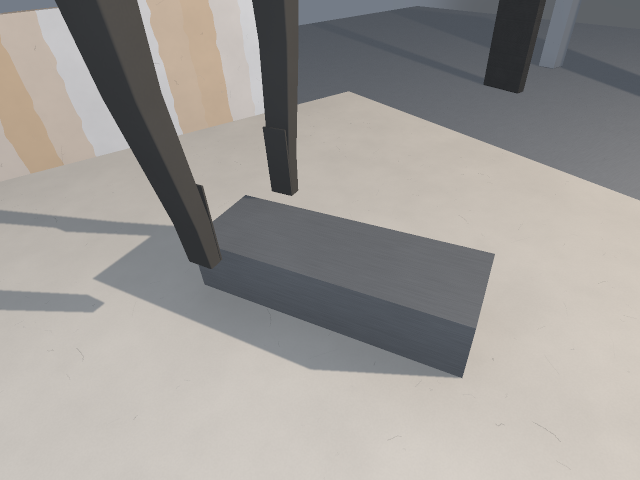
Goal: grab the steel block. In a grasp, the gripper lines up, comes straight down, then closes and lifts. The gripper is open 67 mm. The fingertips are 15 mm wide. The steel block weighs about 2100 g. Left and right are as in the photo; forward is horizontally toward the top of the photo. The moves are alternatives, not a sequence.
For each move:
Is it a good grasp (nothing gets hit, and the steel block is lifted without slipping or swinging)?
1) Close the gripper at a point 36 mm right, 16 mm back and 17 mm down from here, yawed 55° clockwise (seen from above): No.
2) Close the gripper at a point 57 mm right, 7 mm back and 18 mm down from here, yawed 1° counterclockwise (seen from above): No.
